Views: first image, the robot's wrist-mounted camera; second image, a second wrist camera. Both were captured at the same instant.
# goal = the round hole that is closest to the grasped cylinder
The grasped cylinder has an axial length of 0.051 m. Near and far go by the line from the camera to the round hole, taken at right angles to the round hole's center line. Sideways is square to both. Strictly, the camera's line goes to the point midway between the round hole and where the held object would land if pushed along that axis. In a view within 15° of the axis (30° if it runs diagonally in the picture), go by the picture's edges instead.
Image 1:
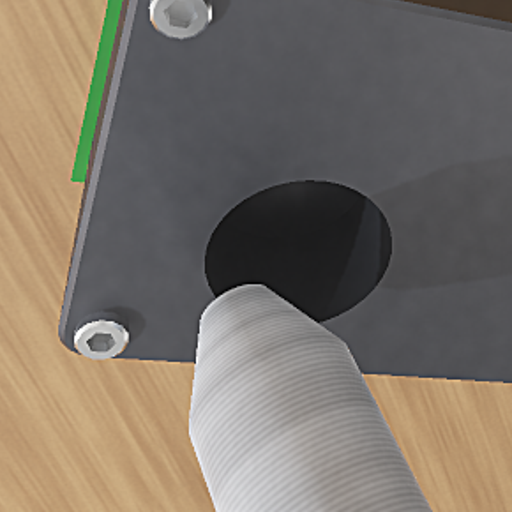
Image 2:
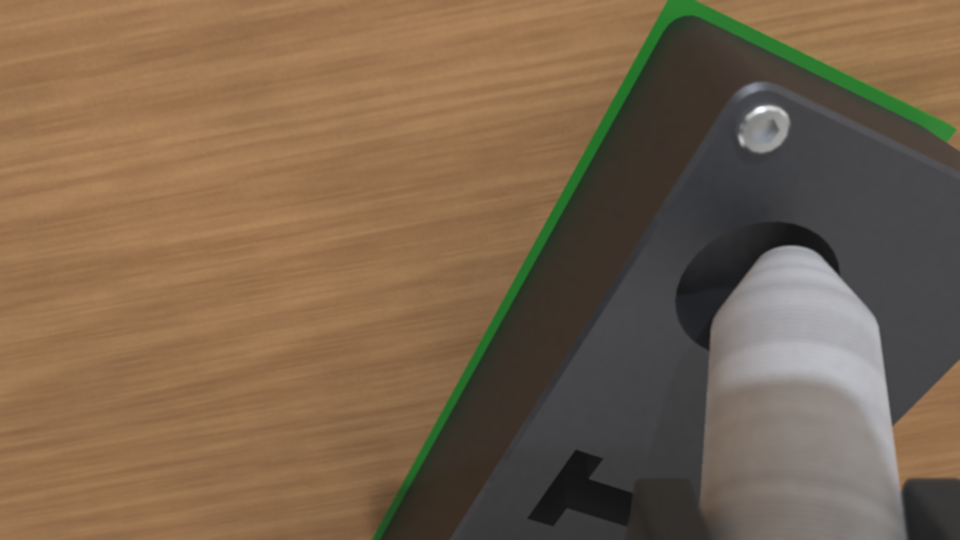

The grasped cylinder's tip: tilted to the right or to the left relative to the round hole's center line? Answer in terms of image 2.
Right
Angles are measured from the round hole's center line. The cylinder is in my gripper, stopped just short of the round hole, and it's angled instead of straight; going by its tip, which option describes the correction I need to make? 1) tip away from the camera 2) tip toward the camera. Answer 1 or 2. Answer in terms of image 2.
1
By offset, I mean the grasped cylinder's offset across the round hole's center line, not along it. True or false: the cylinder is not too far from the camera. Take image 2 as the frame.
True
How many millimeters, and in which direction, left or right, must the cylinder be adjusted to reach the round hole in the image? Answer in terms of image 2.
5.6 mm, left
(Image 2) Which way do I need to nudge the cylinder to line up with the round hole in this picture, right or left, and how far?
Left, 5.6 mm
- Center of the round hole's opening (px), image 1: (300, 256)
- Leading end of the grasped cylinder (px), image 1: (236, 309)
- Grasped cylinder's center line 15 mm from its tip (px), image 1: (283, 417)
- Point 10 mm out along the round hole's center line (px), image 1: (308, 313)
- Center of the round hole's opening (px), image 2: (756, 293)
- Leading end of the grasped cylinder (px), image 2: (789, 269)
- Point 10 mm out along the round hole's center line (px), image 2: (779, 332)
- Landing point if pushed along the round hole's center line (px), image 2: (771, 244)
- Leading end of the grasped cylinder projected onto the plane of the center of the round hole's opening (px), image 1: (234, 268)
